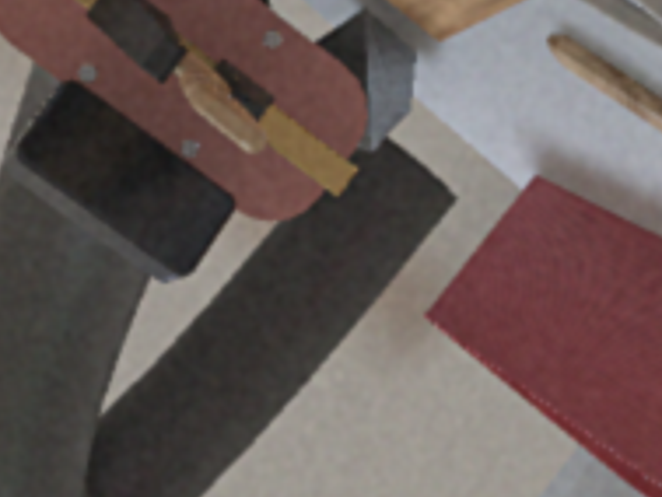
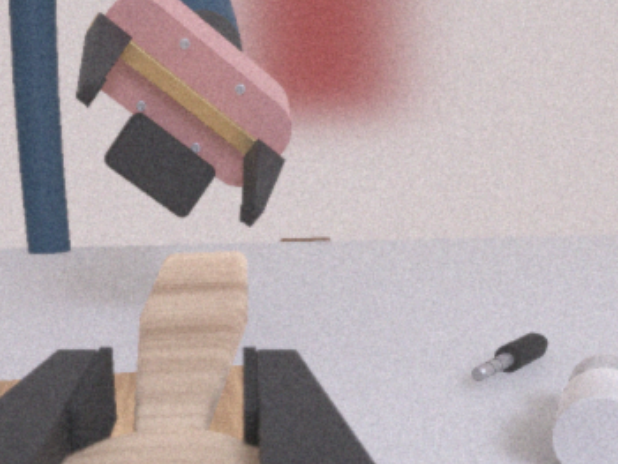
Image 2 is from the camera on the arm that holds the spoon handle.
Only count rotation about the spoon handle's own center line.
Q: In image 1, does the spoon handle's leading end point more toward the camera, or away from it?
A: toward
